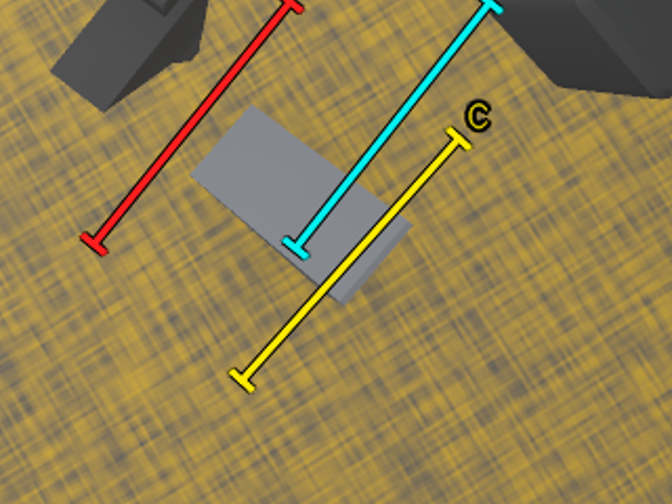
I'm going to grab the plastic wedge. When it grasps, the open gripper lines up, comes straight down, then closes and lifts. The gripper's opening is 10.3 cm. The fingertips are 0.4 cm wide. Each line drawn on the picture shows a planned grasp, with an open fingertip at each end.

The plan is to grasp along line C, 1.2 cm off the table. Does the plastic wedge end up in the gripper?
Yes
